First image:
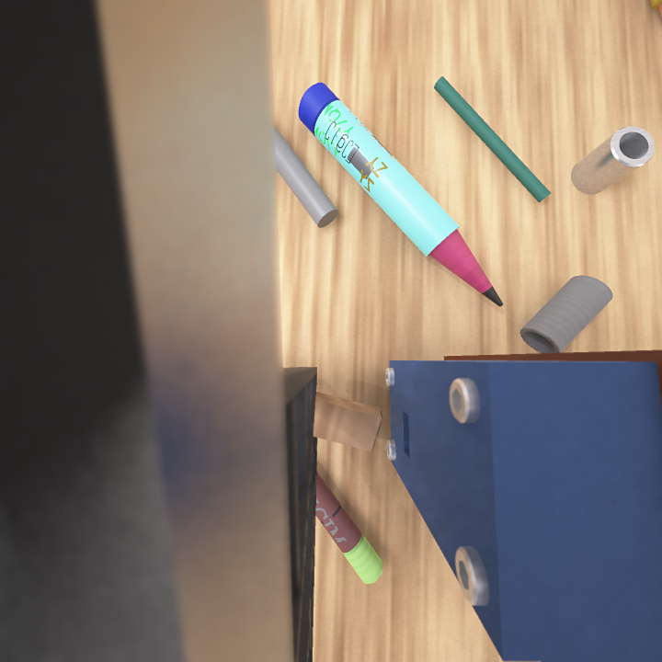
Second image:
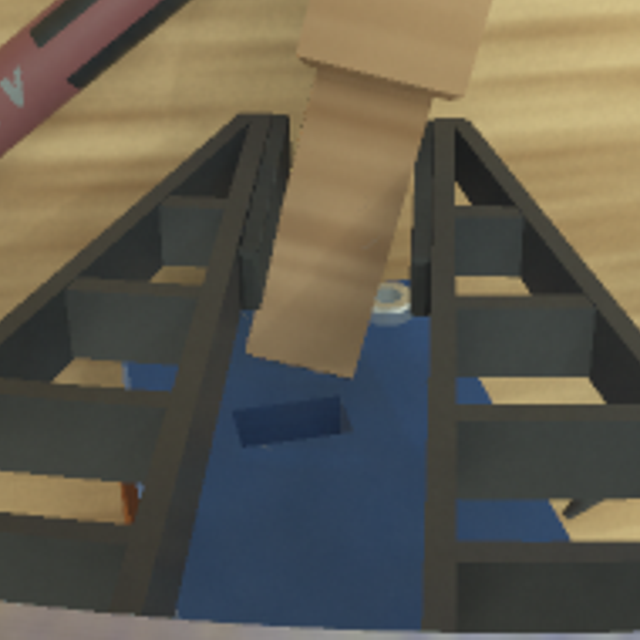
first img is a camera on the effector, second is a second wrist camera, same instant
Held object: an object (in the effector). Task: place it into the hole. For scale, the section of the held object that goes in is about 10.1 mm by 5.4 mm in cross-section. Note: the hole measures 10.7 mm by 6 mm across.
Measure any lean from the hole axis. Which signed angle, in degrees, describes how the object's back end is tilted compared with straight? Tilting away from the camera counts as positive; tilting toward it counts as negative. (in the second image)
+3°
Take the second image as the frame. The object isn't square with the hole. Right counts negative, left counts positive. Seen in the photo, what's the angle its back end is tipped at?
-14°
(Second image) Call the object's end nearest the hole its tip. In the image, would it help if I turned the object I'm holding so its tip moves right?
Yes
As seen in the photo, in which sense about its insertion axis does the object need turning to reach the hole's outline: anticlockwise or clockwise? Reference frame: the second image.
anticlockwise
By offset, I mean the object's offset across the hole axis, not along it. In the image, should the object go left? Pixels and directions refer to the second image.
Yes
